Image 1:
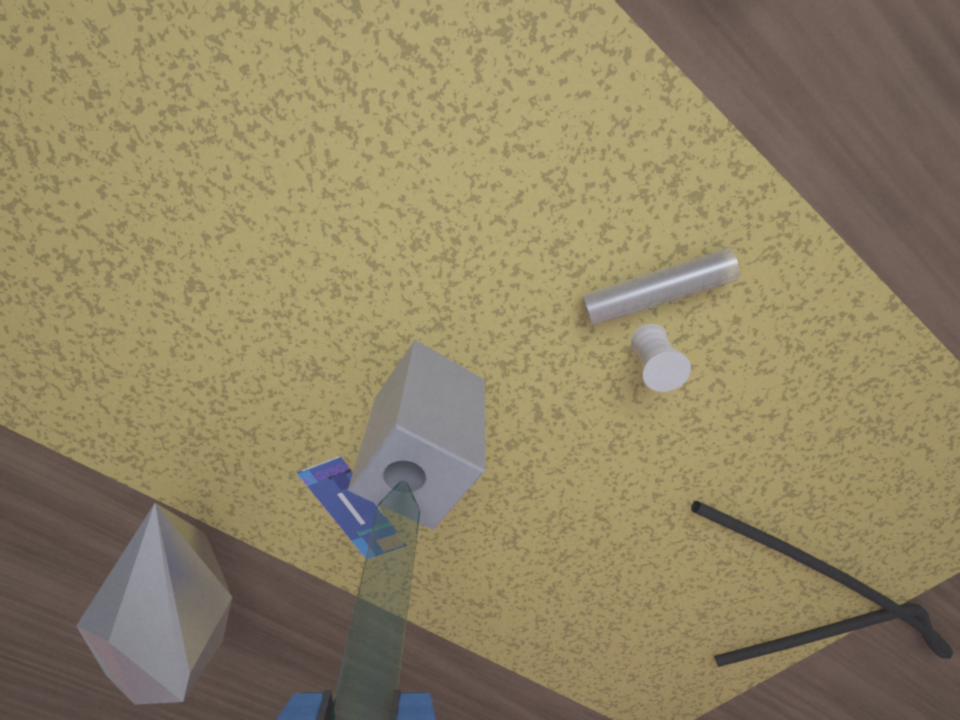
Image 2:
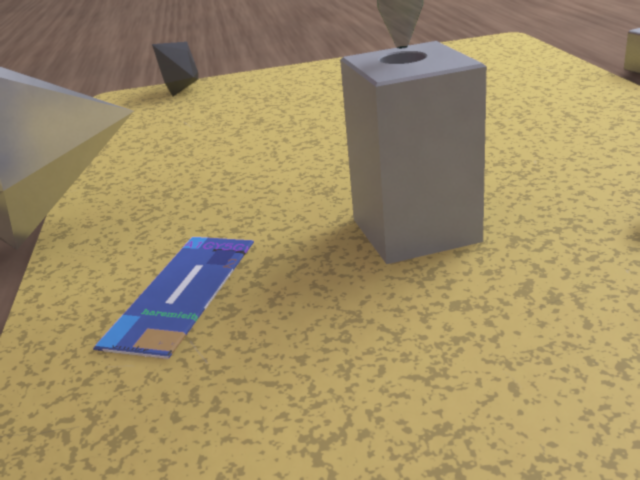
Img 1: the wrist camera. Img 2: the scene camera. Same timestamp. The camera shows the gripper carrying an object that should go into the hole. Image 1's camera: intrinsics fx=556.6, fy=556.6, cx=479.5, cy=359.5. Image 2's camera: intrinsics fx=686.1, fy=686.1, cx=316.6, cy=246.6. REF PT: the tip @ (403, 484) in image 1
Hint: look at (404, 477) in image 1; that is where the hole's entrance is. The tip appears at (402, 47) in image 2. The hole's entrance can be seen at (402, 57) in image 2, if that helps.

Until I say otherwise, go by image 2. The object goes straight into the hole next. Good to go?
Yes. It's lined up and straight, so slide it straight in.
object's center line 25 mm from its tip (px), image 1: (392, 546)
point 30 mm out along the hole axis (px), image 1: (391, 552)
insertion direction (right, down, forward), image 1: [0.00, -0.50, 0.87]
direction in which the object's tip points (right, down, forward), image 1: [0.00, -0.50, 0.87]
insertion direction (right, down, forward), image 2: [0.10, 0.87, 0.49]
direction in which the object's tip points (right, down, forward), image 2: [0.10, 0.87, 0.49]
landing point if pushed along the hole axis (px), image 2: (402, 57)
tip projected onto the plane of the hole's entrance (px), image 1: (404, 478)
